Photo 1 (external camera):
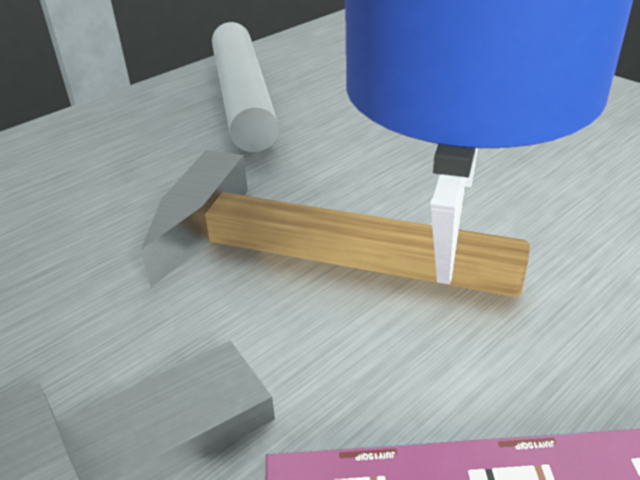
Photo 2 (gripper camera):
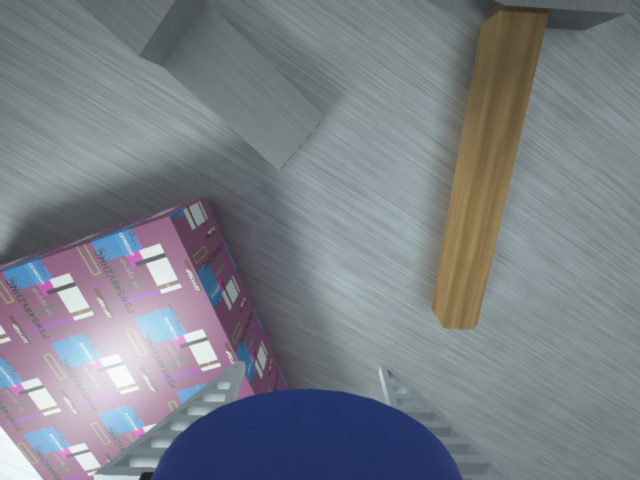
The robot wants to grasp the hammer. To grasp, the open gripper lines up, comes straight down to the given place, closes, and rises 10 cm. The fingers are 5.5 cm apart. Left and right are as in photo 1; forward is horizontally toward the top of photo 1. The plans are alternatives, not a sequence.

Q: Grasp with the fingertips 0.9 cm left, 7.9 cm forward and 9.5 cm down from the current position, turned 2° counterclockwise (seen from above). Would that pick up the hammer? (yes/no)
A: no

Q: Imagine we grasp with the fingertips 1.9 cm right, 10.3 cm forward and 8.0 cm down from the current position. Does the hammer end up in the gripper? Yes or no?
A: No
